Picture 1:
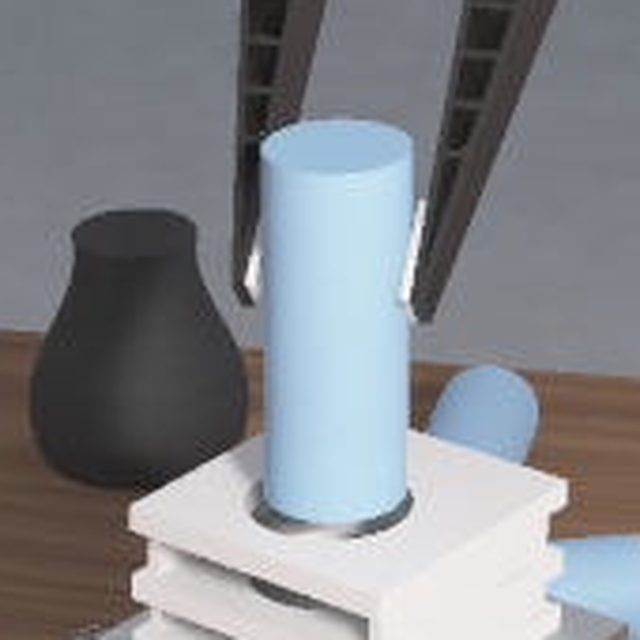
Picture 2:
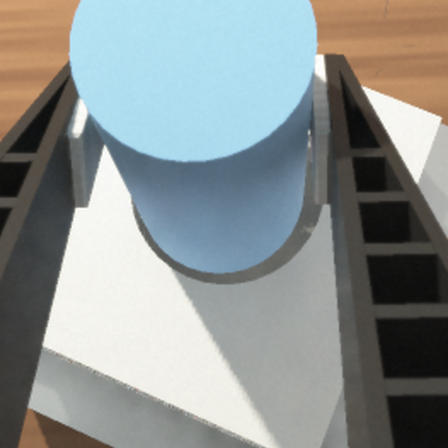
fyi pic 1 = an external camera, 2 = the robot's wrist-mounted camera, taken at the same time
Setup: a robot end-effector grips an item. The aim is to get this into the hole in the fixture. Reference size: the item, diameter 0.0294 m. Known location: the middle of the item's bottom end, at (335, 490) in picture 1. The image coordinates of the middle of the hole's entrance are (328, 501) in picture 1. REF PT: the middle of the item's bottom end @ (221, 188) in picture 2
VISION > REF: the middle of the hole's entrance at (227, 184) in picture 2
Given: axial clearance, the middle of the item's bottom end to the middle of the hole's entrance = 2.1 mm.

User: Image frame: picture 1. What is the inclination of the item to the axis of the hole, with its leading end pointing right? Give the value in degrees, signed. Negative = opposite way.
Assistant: 0

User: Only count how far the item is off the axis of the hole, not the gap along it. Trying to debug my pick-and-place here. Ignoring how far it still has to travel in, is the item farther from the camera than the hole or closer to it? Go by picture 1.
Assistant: Farther

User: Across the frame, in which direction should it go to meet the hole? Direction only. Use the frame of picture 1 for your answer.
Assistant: left

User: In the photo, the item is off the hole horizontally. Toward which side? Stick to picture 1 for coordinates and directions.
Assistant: The right side
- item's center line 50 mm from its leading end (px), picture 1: (336, 264)
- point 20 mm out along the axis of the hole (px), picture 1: (329, 413)
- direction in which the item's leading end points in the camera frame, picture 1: [0.06, 0.83, 0.55]
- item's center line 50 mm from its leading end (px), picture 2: (205, 103)
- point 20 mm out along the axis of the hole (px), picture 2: (222, 155)
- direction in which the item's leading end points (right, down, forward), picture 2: [-0.01, 0.44, 0.90]
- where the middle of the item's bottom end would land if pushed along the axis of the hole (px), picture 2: (222, 191)
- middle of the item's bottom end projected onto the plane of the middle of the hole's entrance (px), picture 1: (335, 499)

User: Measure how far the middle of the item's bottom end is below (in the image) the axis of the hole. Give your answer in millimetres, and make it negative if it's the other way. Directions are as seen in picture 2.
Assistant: 1

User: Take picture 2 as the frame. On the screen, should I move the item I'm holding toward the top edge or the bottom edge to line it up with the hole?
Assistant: top
